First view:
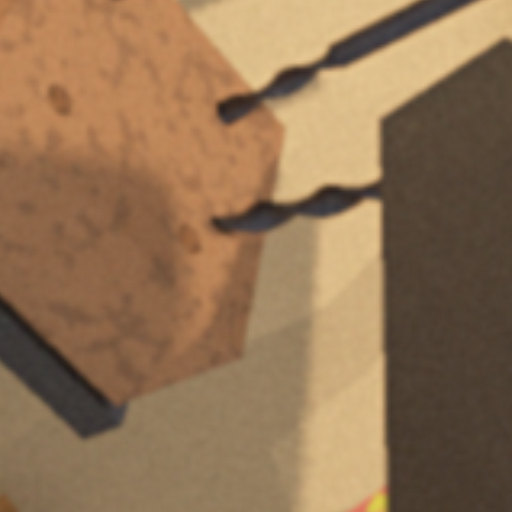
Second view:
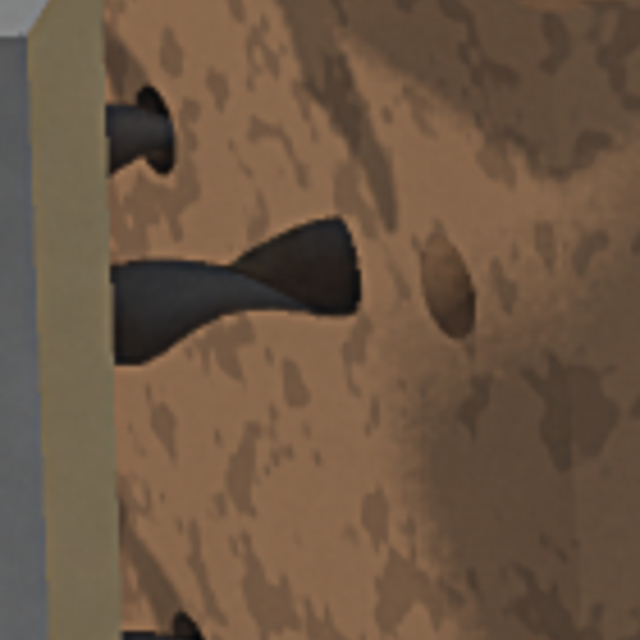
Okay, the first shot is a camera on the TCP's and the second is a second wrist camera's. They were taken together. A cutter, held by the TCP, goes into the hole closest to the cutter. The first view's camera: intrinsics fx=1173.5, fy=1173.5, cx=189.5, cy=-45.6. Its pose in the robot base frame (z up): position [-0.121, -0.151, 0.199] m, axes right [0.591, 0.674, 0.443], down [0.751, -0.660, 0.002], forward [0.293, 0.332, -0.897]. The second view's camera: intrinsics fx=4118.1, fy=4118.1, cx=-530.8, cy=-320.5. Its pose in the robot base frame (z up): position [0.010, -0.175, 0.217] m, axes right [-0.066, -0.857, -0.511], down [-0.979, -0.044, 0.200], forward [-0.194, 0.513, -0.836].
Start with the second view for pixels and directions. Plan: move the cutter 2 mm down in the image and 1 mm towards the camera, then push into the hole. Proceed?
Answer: No. Tilt the cutter's tail end 11° away from the camera, pivoting on its leading end. Then make that move, and slide it straight in.
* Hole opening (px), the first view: [190, 239]
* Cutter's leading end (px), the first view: [219, 225]
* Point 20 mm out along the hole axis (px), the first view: [316, 181]
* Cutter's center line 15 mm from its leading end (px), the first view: [313, 203]
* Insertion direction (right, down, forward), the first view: [-0.77, 0.46, 0.46]
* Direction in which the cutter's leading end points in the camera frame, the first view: [-0.75, 0.31, 0.59]
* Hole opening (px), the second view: [447, 288]
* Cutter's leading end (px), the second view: [345, 265]
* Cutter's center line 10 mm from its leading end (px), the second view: [145, 310]
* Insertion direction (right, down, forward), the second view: [0.95, -0.14, 0.28]
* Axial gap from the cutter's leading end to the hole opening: 4 mm
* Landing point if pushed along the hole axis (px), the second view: [423, 249]
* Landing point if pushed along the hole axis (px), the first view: [198, 235]

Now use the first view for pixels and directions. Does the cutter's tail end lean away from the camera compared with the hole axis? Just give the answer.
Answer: No
